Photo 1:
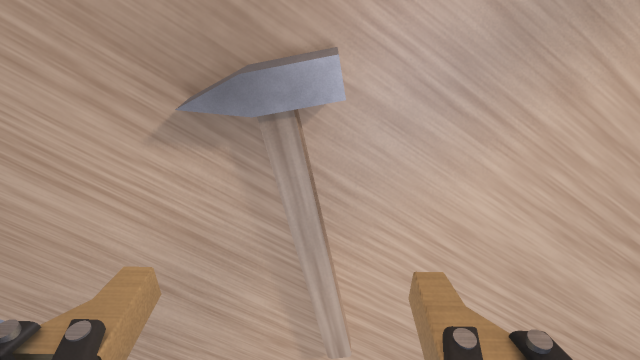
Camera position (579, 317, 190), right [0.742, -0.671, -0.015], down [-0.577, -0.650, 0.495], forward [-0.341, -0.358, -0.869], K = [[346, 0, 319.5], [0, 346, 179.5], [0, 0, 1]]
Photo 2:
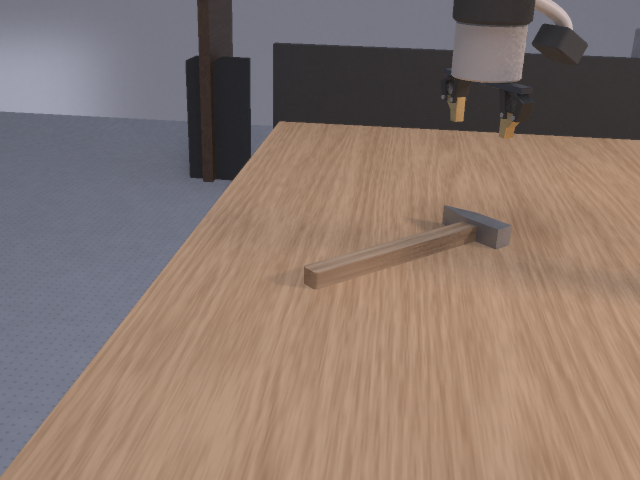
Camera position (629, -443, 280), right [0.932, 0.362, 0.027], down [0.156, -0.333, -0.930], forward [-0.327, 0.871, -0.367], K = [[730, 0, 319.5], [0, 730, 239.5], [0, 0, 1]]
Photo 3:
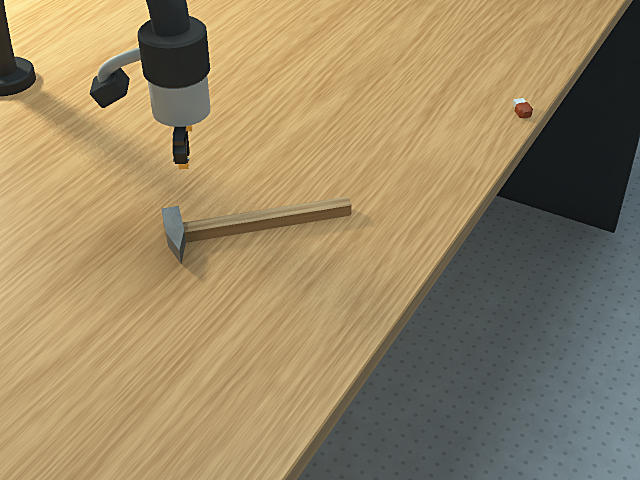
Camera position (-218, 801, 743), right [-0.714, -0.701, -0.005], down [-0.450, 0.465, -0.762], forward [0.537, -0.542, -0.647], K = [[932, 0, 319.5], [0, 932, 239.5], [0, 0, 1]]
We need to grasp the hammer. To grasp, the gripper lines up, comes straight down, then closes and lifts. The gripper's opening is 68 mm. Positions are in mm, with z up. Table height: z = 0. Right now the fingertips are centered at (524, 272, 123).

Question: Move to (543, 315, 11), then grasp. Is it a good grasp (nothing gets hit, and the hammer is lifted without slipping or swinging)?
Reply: No.

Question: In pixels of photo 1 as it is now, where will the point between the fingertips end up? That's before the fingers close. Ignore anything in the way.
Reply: (274, 44)

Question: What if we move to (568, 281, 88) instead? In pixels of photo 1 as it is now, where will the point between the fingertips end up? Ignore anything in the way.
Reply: (376, 112)

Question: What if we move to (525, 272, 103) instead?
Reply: (292, 236)

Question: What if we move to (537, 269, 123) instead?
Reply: (327, 268)

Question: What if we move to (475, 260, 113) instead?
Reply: (214, 345)

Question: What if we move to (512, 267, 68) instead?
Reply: (285, 205)

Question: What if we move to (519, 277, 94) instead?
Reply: (272, 220)
